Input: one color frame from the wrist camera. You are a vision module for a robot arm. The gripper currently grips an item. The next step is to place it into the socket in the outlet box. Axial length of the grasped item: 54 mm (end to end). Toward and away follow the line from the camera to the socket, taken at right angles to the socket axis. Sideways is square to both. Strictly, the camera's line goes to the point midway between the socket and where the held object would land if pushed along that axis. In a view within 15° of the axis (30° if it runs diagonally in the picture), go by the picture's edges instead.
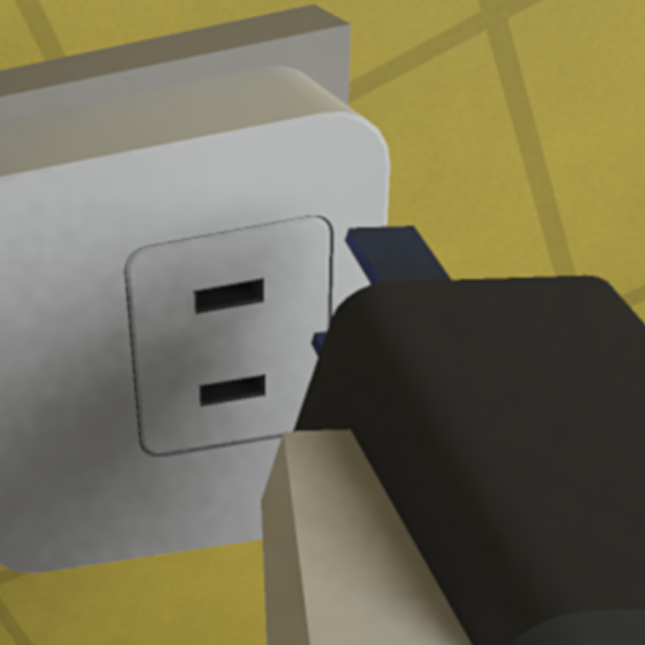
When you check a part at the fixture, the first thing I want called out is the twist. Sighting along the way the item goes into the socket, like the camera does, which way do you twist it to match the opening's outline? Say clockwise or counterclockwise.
counterclockwise
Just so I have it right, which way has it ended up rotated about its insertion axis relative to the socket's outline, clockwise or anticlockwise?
Clockwise
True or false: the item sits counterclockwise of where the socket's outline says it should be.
False.
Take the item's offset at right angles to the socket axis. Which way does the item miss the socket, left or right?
right
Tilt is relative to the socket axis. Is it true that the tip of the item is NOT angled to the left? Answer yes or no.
yes
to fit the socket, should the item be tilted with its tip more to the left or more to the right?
left
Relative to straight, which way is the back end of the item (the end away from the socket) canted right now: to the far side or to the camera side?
Far side
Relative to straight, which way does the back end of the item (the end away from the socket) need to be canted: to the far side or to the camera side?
Camera side
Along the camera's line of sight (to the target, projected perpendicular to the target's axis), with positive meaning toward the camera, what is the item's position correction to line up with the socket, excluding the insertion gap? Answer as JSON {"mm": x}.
{"mm": -5.3}
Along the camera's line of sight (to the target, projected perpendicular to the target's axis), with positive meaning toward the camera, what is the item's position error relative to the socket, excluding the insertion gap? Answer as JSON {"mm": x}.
{"mm": 5.3}
